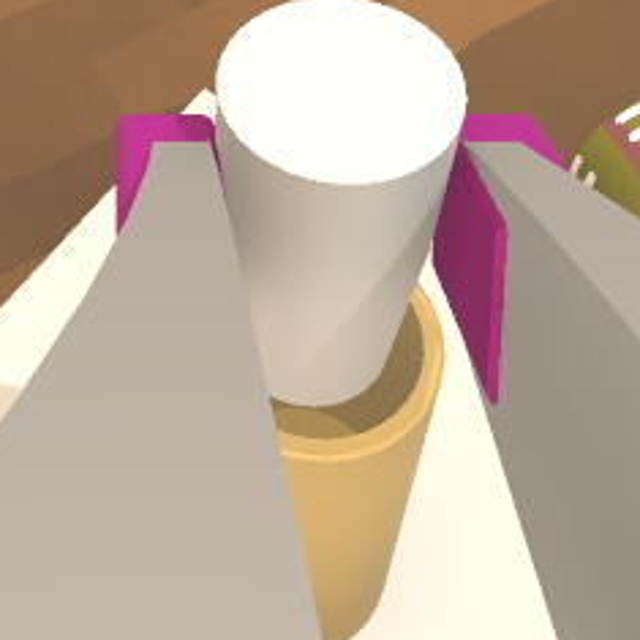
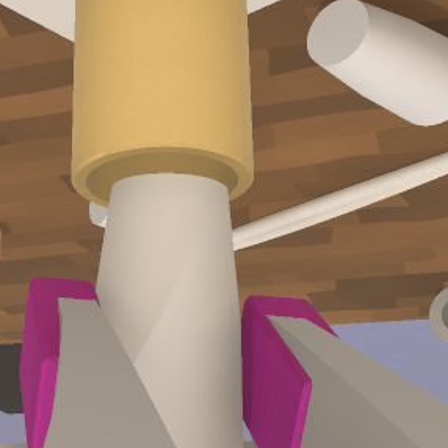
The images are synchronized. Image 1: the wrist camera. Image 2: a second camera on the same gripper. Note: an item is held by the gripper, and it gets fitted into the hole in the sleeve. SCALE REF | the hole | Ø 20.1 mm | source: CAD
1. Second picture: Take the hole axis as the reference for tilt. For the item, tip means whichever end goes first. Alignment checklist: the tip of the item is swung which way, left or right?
right

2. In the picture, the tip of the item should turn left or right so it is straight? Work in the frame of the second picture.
left

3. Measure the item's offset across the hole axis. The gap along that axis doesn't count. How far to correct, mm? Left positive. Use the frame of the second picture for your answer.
1 mm

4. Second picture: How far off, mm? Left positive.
-1 mm

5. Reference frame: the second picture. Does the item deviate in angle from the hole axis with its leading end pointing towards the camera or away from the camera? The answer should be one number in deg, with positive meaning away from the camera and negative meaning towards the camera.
-6

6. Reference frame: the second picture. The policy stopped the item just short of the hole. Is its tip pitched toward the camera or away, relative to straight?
Its tip is pitched toward the camera.
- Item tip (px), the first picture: x=308, y=337
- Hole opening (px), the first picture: x=318, y=341
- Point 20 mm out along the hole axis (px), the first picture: x=334, y=234
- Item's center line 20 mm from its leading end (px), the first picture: x=324, y=208
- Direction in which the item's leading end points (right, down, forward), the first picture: [0.00, 0.69, 0.73]
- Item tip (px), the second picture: x=168, y=190
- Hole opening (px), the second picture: x=160, y=182
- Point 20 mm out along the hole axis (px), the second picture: x=162, y=324
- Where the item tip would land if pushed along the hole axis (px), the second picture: x=168, y=183
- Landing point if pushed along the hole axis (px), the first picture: x=307, y=342
